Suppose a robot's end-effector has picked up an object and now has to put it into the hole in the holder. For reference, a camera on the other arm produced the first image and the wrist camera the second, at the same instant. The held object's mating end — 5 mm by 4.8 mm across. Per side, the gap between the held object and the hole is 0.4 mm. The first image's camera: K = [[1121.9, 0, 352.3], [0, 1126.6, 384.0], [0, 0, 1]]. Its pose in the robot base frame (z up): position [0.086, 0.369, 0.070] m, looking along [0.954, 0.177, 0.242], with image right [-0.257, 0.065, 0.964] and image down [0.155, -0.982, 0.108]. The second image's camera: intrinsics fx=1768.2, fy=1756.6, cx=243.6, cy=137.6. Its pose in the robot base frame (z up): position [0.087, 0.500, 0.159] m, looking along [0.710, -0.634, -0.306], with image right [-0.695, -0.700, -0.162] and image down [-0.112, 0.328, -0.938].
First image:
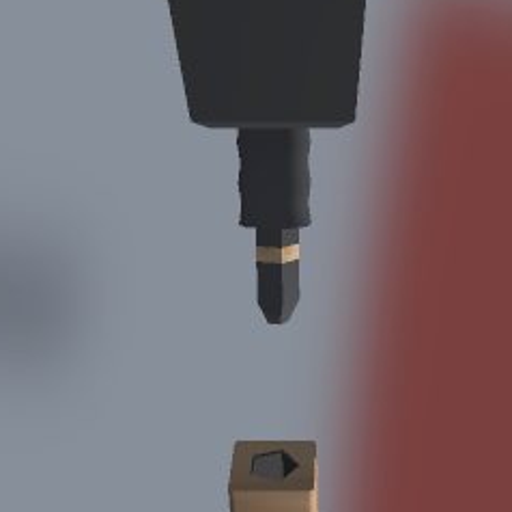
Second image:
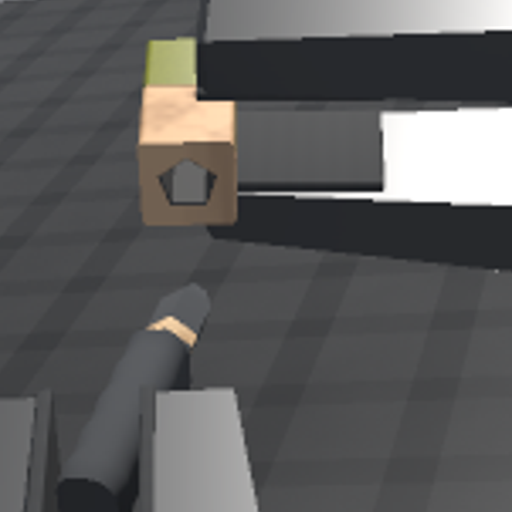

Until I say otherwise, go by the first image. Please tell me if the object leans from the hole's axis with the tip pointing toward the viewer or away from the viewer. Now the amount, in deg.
Toward, 15 degrees
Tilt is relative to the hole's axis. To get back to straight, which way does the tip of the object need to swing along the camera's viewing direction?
Away from the camera
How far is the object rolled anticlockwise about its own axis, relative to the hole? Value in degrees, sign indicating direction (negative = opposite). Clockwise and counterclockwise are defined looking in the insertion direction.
0
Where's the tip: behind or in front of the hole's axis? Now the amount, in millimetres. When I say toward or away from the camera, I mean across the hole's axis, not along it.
In front, 1.3 mm
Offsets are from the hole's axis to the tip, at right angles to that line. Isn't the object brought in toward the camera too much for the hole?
Yes
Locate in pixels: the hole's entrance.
(273, 465)
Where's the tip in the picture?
(277, 321)
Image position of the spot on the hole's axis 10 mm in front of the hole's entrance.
(270, 401)
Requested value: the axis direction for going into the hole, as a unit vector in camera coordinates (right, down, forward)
[0.00, 0.82, 0.57]
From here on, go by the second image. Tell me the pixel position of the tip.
(194, 293)
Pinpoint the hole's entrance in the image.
(187, 184)
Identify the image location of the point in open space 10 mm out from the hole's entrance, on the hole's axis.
(185, 235)
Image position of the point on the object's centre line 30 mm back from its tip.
(94, 497)
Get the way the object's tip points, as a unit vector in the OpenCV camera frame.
[0.26, -0.50, 0.83]
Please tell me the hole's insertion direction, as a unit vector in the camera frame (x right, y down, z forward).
[0.00, -0.52, 0.85]
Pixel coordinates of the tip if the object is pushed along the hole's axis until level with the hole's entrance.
(198, 172)
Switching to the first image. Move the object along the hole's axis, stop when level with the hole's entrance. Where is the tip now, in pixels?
(283, 471)
